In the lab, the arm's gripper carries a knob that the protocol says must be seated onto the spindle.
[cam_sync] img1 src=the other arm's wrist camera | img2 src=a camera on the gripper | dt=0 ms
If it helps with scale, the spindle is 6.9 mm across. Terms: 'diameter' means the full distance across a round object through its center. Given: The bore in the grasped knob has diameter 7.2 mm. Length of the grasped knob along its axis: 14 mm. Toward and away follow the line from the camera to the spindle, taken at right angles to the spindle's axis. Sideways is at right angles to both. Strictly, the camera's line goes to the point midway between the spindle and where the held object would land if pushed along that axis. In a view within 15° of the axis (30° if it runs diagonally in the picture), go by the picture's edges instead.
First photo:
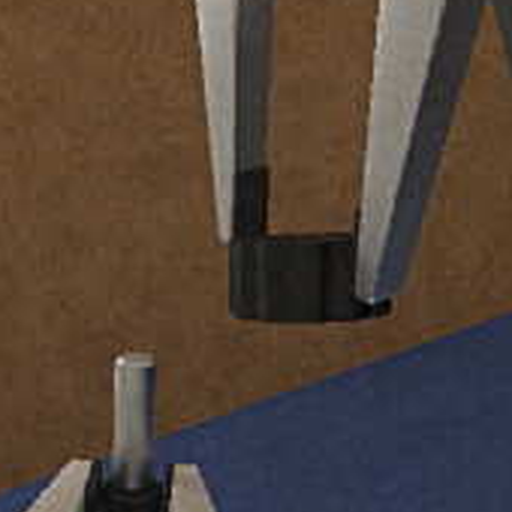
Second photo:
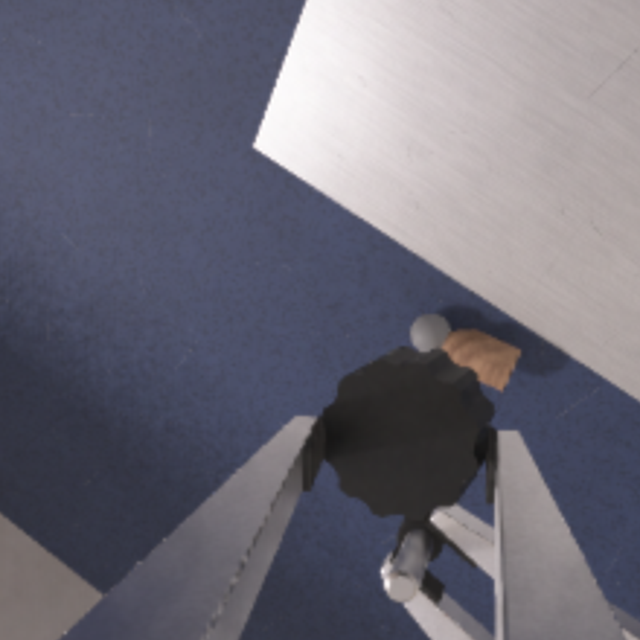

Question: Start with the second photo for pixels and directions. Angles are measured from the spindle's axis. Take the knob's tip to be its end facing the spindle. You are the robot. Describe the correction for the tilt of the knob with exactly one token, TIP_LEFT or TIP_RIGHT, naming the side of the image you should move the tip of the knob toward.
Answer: TIP_LEFT
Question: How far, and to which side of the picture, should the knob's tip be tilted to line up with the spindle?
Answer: 7° to the left
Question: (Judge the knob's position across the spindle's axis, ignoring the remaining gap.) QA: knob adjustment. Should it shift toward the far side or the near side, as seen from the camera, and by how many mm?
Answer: Far side, 35.4 mm
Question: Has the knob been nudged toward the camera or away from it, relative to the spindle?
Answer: Toward it
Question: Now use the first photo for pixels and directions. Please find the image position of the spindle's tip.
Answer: [136, 356]
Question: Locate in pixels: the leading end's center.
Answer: [309, 312]
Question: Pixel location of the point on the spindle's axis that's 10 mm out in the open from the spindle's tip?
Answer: [138, 297]
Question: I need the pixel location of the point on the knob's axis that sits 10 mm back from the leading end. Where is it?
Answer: [309, 257]
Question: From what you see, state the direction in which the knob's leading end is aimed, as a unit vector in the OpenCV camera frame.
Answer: [0.04, 0.97, 0.22]
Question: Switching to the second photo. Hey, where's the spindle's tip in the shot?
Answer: [401, 588]
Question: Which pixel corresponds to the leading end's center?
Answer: [420, 421]
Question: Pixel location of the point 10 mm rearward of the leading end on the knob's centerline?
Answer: [404, 435]
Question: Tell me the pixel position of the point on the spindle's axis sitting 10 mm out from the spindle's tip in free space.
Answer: [391, 612]
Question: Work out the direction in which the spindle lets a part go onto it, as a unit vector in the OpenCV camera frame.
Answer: [0.11, -0.18, 0.98]
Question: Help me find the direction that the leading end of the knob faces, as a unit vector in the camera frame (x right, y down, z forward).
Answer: [0.24, -0.17, 0.96]
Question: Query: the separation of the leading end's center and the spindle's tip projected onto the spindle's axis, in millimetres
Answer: 4.0 mm
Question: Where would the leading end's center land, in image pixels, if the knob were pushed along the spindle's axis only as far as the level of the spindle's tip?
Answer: [424, 415]
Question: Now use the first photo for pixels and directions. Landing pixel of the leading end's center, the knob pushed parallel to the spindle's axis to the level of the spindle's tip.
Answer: [308, 333]
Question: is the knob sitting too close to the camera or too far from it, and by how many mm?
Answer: too far from the camera, 21.9 mm
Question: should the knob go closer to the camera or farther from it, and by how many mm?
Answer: closer to the camera, 21.9 mm
